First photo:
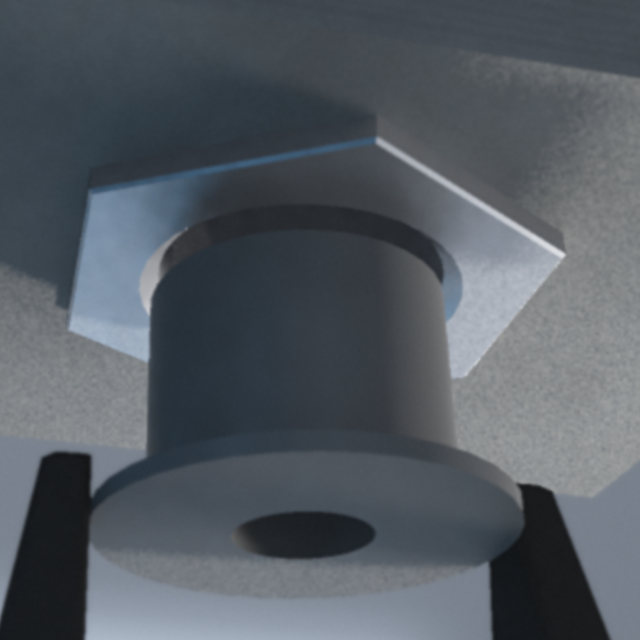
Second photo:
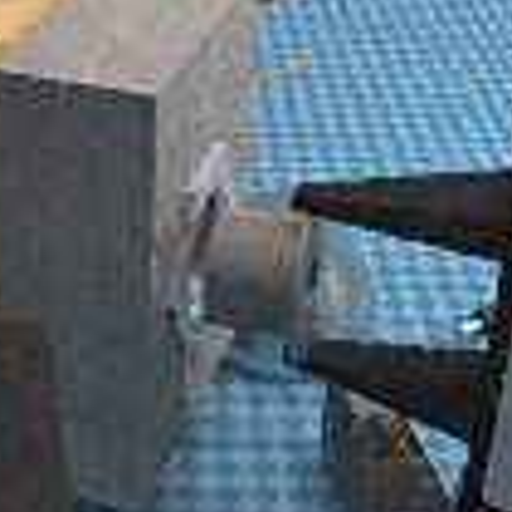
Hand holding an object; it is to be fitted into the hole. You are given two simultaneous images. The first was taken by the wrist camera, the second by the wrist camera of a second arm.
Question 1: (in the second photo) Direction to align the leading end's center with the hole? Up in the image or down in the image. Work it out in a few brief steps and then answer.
Leading end at [218, 266], hole at [207, 250]
Gap along the axis ≈ 4.3 mm
Pushed straight in, it lands at [202, 263]
Its miss has a component of 13.2 px down in the image
Scale that way ≈ 3.75 px/mm
Offset = 13.2 / 3.75 = 3.5 mm
Answer: Up
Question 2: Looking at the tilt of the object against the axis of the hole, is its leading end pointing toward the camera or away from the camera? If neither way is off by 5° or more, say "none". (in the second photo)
none
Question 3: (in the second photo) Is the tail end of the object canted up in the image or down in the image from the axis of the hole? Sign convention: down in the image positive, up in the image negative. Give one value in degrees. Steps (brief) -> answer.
Leading end at [218, 266]
20 mm back along its center line: [291, 278]
If it were straight, that would be at [290, 280]
The difference has a component of 2.0 px up in the image
At about 3.83 px/mm, that's 2.0 / 3.83 = 0.5 mm
Its tail end leans asin(0.5 / 20) = 1° that way, so its leading end points down in the image
Answer: -1
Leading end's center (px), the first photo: [296, 310]
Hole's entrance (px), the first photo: [299, 296]
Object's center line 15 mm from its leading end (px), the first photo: [300, 436]
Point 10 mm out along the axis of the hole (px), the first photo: [299, 375]
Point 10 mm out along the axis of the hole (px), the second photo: [243, 257]
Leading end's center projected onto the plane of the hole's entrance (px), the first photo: [296, 276]
